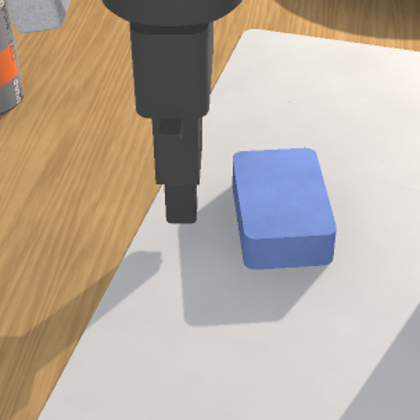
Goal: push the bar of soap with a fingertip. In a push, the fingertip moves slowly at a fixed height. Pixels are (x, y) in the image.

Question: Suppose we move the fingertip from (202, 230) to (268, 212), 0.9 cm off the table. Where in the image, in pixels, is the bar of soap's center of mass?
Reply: (281, 205)

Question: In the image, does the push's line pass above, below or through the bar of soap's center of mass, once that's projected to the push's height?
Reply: Through it

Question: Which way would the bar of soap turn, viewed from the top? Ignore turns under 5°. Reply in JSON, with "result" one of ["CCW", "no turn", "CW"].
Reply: {"result": "no turn"}
